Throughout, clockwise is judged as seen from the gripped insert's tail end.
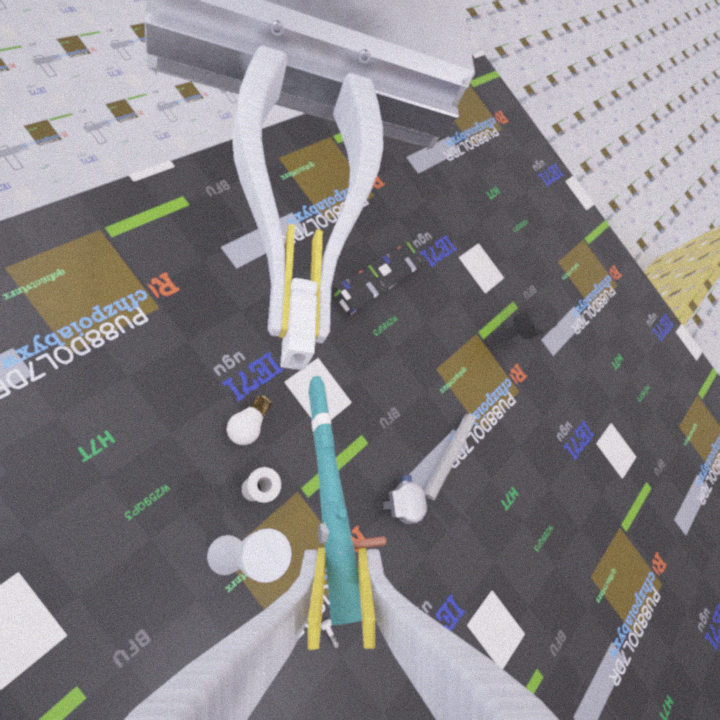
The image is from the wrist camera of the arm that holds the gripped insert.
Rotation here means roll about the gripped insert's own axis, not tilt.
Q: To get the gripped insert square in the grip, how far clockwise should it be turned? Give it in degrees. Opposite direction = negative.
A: -17
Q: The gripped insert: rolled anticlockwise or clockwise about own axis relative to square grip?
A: clockwise
